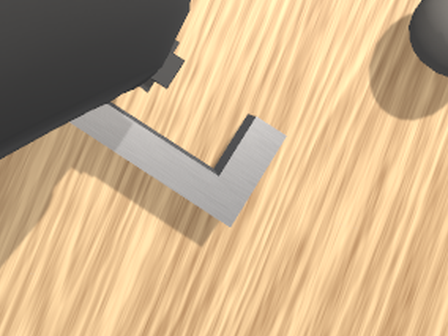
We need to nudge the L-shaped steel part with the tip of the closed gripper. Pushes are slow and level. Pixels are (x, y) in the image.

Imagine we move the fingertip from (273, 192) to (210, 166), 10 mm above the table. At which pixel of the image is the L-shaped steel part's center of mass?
(179, 153)

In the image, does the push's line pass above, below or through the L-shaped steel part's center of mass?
Through it

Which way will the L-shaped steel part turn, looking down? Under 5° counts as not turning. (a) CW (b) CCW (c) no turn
c
